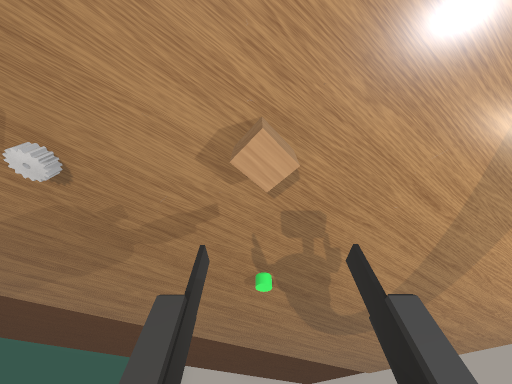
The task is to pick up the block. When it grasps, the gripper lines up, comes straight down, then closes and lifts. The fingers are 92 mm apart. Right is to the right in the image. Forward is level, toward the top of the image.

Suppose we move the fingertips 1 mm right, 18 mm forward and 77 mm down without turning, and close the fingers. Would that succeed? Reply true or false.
false
